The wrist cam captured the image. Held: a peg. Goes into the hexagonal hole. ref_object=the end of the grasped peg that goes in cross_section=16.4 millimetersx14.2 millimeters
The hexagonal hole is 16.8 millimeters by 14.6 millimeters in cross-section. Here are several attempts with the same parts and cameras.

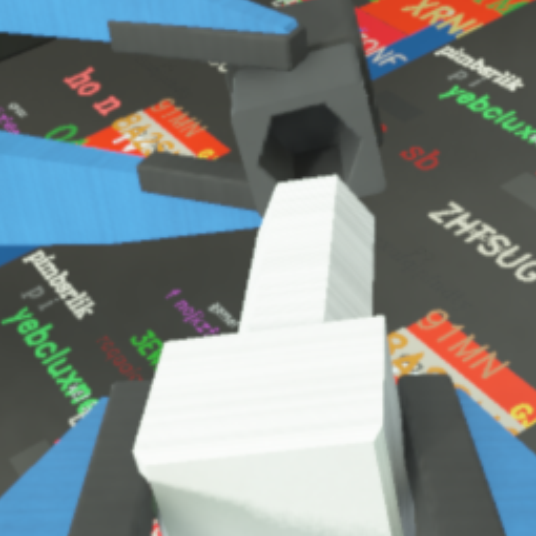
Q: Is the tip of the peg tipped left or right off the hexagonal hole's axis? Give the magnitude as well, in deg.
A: Right, 5.4°
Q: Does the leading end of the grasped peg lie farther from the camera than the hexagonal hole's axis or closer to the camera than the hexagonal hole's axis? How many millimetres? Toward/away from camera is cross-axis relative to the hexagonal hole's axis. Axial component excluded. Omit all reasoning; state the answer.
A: 0.0 mm
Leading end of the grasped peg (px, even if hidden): (316,222)

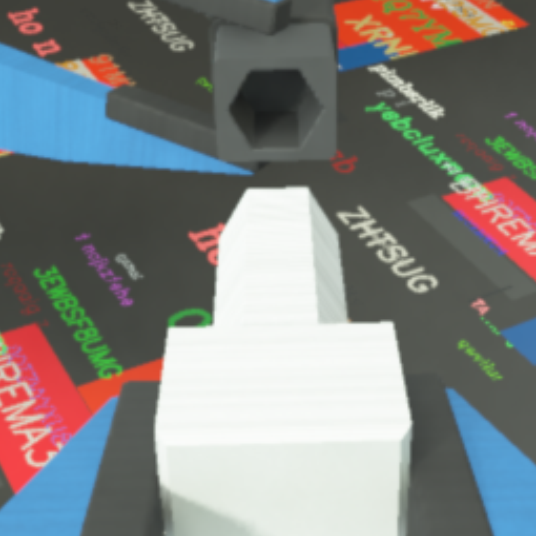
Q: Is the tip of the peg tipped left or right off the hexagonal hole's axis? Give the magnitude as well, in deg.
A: 0.0°
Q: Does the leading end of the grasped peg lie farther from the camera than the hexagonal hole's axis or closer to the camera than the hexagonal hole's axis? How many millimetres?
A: 0.0 mm
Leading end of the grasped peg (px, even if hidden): (278,232)

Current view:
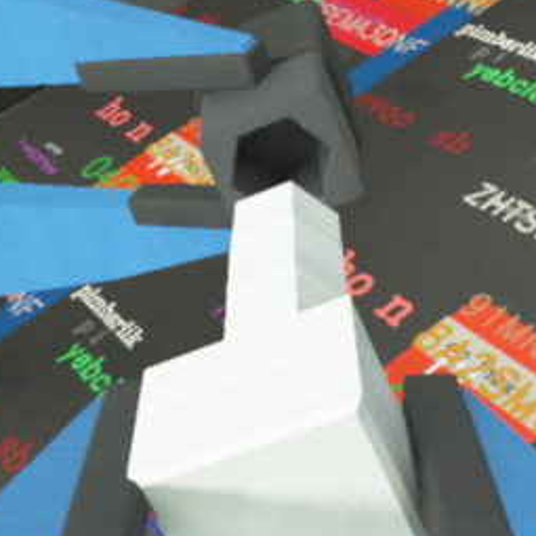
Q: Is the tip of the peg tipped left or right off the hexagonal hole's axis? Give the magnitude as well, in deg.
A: Right, 0.1°
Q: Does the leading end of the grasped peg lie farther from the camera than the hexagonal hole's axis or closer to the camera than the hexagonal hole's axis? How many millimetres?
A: Farther, 0.1 mm
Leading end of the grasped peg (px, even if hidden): (283,232)

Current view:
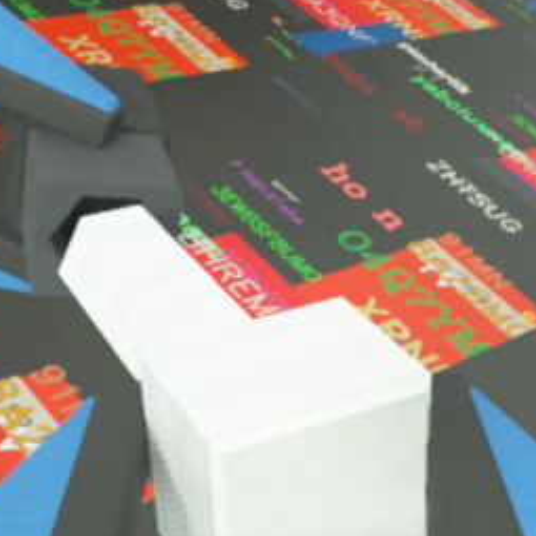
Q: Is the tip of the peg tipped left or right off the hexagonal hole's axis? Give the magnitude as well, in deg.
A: Left, 12.0°
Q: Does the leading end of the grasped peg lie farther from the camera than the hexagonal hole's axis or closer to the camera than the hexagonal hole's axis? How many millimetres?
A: Closer, 5.5 mm
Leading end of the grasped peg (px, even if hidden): (114,256)

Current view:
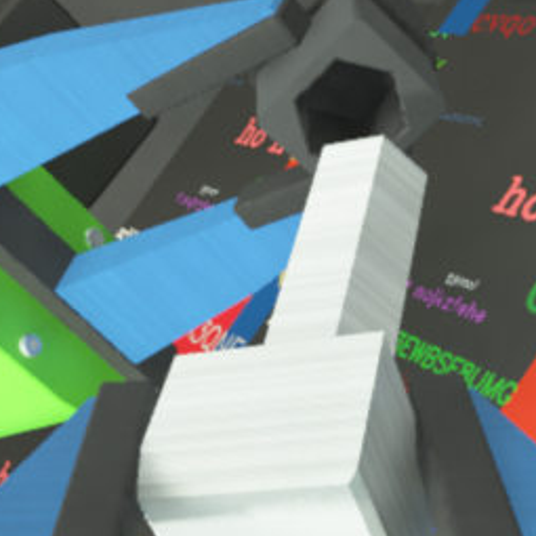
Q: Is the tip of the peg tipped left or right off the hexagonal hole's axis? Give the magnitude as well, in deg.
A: Right, 14.1°
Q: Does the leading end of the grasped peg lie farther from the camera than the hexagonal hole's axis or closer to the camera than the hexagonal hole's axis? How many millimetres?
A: Farther, 4.5 mm
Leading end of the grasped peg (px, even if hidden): (369,181)

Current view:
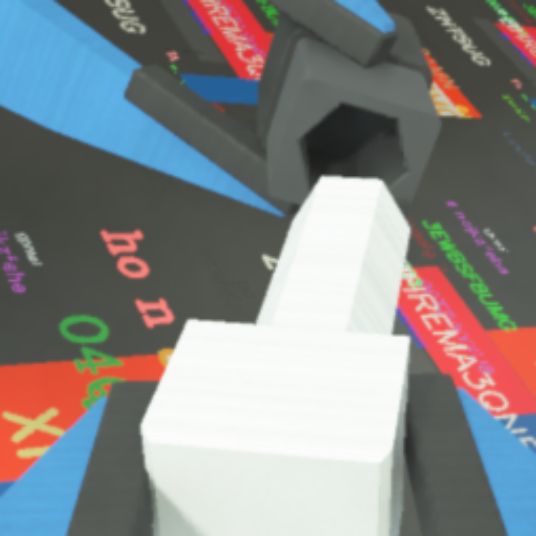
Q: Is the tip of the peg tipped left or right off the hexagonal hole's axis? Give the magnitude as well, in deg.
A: Right, 11.5°
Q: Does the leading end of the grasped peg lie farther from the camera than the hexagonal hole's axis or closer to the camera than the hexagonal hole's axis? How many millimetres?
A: Farther, 4.5 mm
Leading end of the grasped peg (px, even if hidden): (352,222)

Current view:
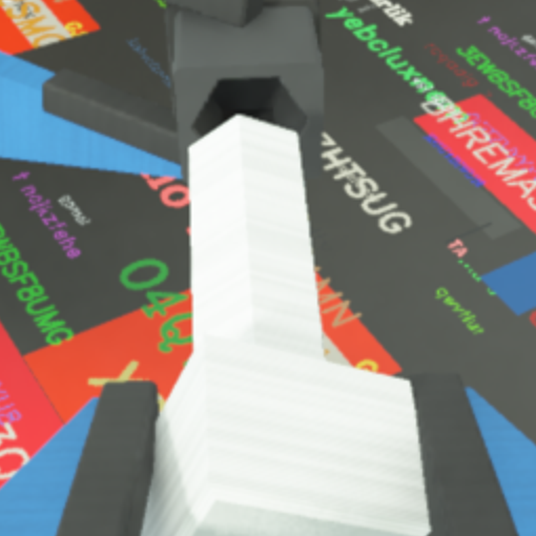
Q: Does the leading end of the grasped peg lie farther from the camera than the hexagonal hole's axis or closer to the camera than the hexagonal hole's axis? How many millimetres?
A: Closer, 3.2 mm
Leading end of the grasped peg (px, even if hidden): (247,160)

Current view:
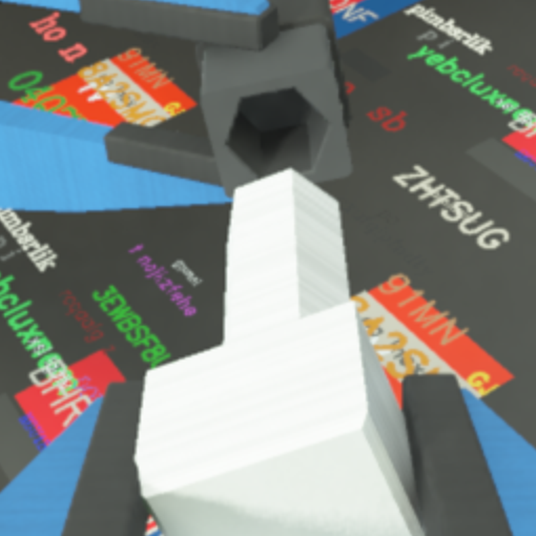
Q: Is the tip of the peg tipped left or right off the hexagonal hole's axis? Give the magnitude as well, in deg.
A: Right, 0.6°
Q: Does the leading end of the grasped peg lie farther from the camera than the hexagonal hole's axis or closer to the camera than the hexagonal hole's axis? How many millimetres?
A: Closer, 0.1 mm
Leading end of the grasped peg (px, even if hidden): (282,219)
